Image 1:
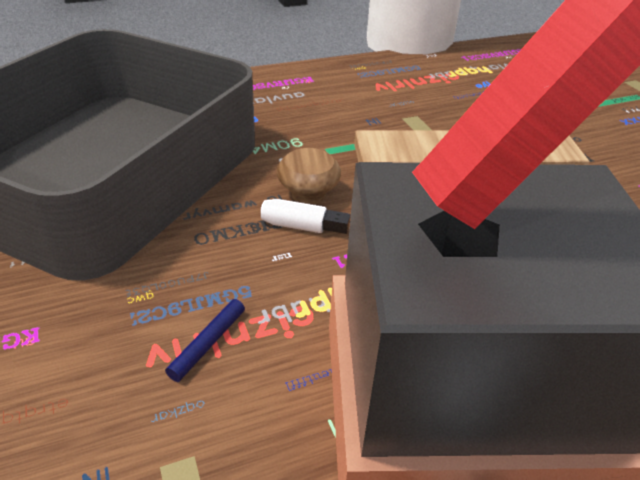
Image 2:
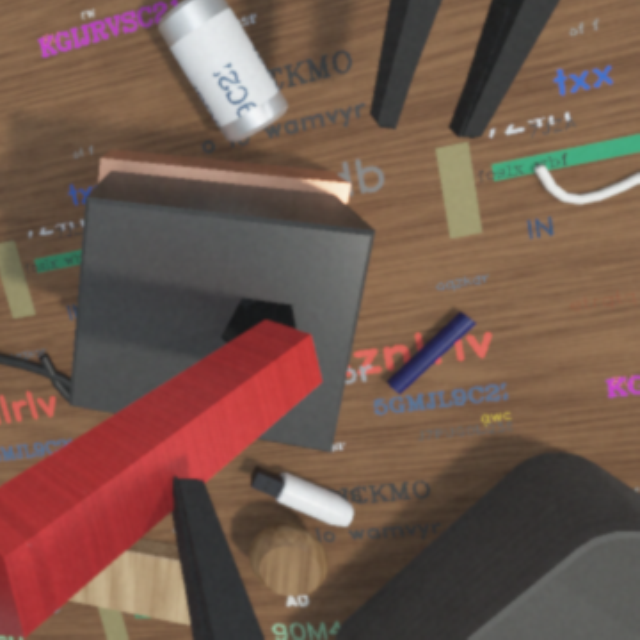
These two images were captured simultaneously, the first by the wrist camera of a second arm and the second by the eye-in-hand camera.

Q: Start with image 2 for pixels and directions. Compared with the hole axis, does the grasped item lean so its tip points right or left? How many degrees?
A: Right, 33.7°
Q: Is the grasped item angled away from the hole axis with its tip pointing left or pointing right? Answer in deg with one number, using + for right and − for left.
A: +33.7
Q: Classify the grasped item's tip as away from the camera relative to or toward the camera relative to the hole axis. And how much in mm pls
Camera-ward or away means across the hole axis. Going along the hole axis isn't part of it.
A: Away, 4.0 mm
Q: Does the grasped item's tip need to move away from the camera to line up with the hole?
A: No
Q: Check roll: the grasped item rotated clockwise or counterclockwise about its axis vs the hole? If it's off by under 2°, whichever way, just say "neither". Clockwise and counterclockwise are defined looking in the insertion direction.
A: Counterclockwise
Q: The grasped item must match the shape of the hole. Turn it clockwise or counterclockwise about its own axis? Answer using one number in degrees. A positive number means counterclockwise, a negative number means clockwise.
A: -4.4
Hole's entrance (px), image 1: x=461, y=232
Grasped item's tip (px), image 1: x=445, y=197
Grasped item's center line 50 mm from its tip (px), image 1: x=600, y=34
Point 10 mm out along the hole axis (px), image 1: x=469, y=202
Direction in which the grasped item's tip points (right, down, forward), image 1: [-0.59, 0.69, 0.43]
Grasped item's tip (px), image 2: x=285, y=356
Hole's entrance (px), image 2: x=261, y=331
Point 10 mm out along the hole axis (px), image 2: x=265, y=346
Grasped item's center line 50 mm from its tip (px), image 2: x=174, y=438
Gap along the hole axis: 9.9 mm
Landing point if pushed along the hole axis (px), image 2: x=281, y=341
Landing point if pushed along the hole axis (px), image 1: x=439, y=227
